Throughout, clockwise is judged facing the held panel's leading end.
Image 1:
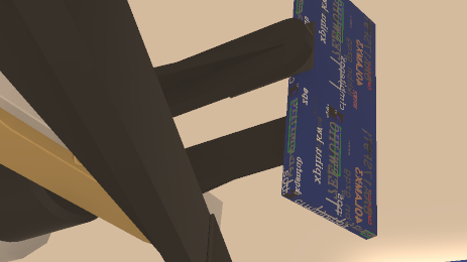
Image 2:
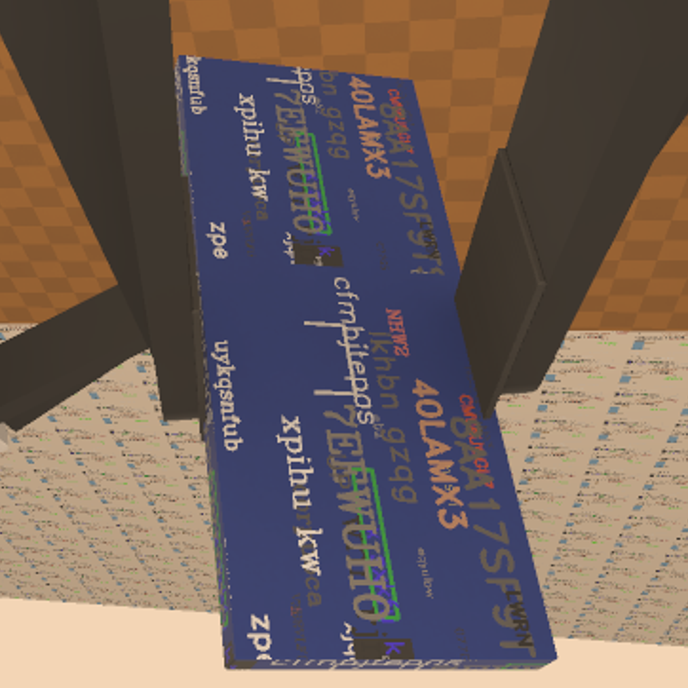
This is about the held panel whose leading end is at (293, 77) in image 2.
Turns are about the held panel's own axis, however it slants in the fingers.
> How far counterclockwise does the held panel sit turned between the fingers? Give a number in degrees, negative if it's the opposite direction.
+15
